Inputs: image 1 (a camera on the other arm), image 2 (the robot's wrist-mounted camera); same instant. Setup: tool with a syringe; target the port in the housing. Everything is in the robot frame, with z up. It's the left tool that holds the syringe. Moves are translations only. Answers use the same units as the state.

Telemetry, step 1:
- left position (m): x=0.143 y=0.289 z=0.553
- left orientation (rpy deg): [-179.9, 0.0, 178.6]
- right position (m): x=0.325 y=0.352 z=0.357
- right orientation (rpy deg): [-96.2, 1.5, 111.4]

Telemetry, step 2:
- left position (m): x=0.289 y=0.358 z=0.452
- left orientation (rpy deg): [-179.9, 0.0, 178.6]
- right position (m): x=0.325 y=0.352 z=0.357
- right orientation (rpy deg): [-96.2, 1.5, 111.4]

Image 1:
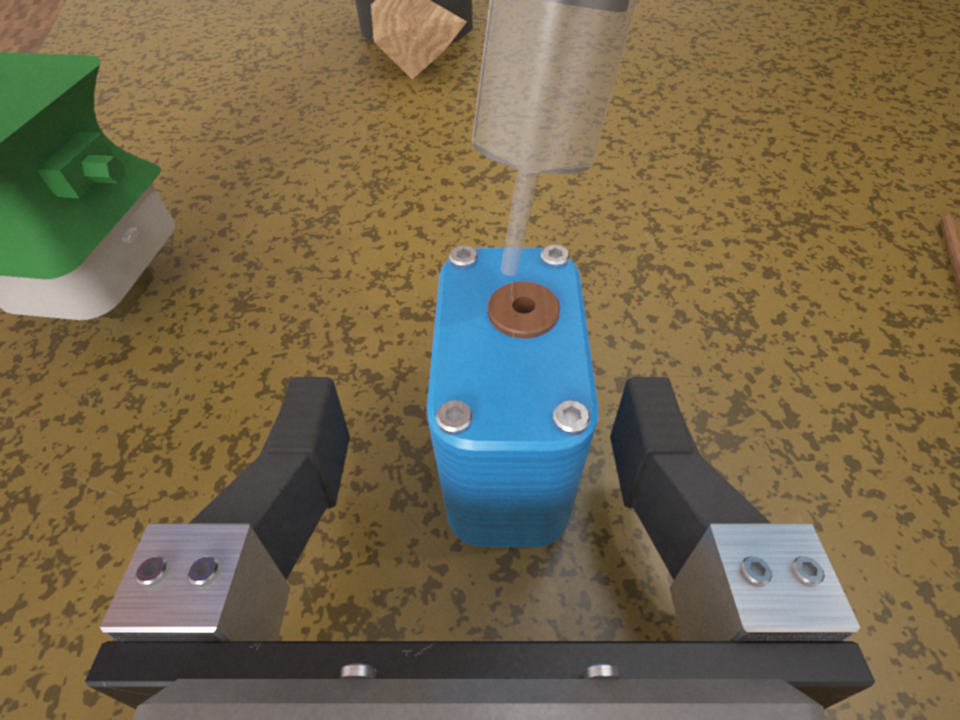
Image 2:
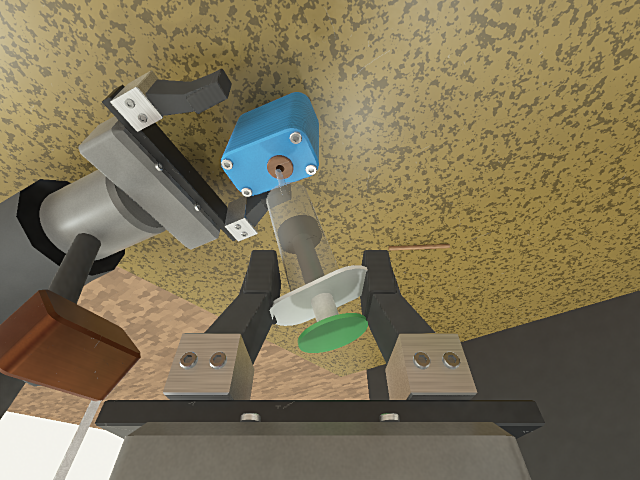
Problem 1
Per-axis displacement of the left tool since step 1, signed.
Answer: x=0.146 y=0.069 z=-0.101
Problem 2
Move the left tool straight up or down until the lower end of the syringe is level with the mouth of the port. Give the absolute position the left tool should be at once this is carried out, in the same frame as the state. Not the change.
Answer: x=0.289 y=0.358 z=0.444
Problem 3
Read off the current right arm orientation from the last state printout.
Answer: [-96.2, 1.5, 111.4]
